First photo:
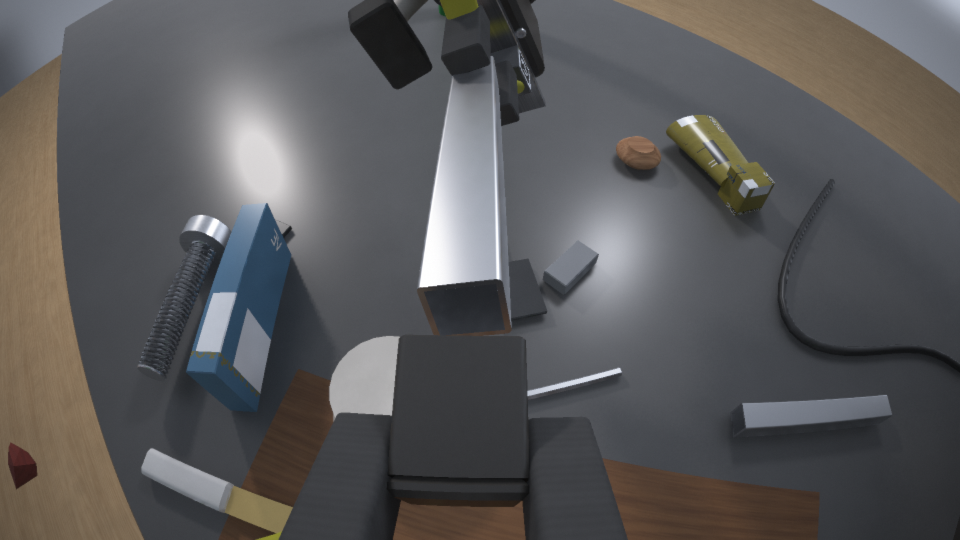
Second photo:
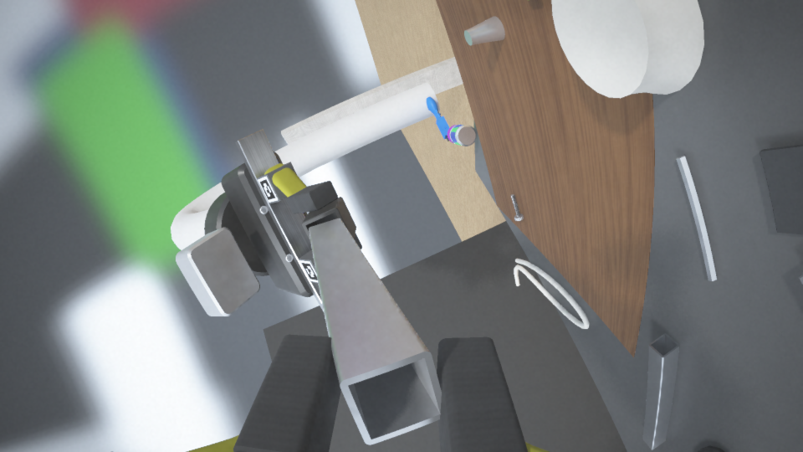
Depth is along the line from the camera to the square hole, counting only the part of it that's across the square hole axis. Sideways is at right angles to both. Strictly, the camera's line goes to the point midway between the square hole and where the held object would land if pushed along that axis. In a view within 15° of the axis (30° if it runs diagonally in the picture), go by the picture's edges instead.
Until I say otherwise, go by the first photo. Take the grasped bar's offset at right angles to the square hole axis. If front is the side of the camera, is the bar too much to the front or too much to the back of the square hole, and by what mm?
Too much to the back, 2.2 mm.

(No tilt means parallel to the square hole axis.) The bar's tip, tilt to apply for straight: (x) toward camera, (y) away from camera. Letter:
y

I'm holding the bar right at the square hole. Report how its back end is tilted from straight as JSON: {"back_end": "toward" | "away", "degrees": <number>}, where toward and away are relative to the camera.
{"back_end": "away", "degrees": 13}
